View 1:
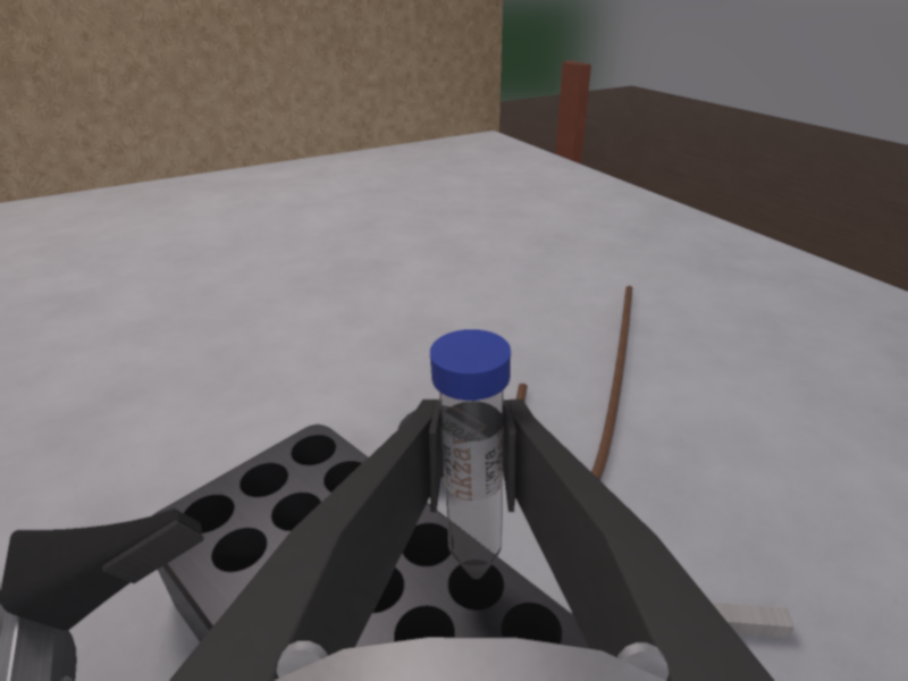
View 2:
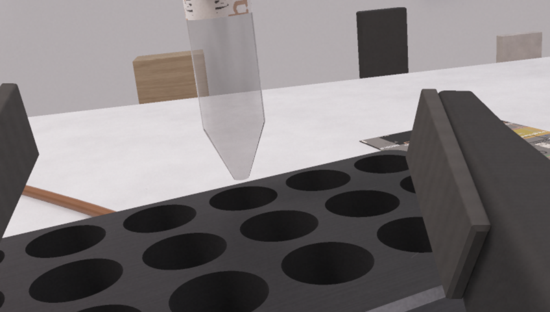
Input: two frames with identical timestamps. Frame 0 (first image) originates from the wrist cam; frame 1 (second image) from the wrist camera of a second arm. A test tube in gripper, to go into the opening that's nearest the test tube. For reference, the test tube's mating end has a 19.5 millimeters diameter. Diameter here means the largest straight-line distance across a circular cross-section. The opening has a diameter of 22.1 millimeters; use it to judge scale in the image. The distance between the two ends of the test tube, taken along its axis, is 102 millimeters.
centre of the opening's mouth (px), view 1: (476, 584)
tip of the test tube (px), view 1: (476, 573)
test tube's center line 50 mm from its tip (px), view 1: (473, 479)
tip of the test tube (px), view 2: (241, 177)
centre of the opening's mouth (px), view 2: (243, 197)
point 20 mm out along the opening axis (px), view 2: (236, 137)
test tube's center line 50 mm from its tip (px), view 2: (219, 16)
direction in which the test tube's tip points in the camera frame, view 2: [0.11, 0.95, 0.29]
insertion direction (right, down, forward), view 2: [0.09, 0.96, 0.27]
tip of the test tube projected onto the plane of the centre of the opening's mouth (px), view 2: (243, 197)
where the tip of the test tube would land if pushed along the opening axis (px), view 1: (476, 584)

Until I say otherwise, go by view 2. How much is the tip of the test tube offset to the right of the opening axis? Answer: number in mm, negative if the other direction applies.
0.1

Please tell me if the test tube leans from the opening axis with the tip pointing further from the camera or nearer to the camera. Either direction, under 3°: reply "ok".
ok

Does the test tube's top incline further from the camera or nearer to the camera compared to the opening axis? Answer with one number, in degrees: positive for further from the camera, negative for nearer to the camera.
-1

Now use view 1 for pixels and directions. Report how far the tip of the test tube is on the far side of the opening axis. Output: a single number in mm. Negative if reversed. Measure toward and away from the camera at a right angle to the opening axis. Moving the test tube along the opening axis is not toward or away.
-0.1
